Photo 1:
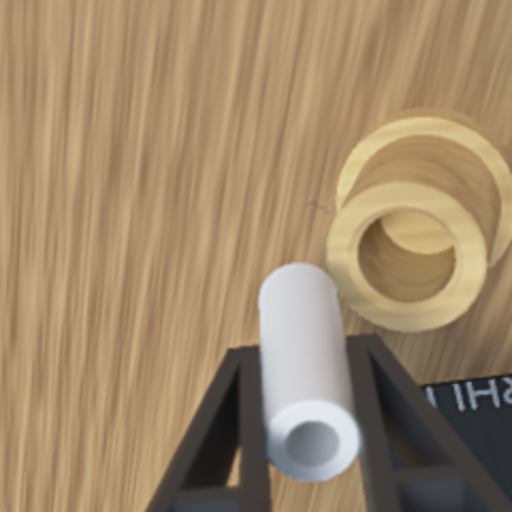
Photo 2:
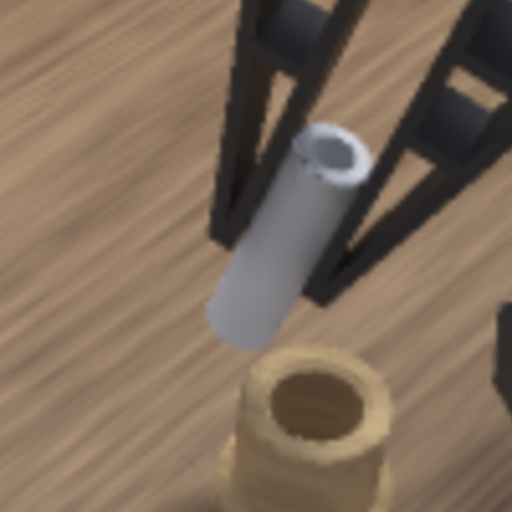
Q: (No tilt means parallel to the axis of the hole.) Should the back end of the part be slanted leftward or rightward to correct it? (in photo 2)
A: It should be slanted leftward.
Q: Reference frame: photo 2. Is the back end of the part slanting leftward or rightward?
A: It slants rightward.
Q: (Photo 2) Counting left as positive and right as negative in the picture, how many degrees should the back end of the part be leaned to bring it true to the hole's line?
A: 16°
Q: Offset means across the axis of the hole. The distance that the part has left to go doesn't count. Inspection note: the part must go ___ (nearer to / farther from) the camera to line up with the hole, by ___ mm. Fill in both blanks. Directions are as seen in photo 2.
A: Nearer to, 2.7 mm
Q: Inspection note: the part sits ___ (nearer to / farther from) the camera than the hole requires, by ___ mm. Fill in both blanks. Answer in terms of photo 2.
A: Farther from, 2.7 mm
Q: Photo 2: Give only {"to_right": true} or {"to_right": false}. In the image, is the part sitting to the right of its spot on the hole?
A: {"to_right": false}
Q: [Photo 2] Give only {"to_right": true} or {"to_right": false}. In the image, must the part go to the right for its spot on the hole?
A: {"to_right": true}
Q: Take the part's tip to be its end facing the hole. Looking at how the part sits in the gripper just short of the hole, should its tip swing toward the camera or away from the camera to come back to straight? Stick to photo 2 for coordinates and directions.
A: Its tip should swing 4° toward the camera.
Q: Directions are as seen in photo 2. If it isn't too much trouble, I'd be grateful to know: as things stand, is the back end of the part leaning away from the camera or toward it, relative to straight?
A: Toward
